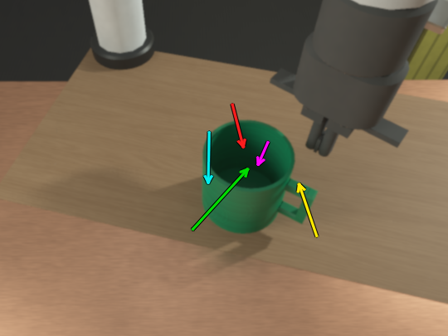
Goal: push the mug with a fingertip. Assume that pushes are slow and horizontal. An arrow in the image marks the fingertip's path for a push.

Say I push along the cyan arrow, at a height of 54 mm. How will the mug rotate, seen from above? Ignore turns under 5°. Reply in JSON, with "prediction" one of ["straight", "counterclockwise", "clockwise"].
{"prediction": "counterclockwise"}
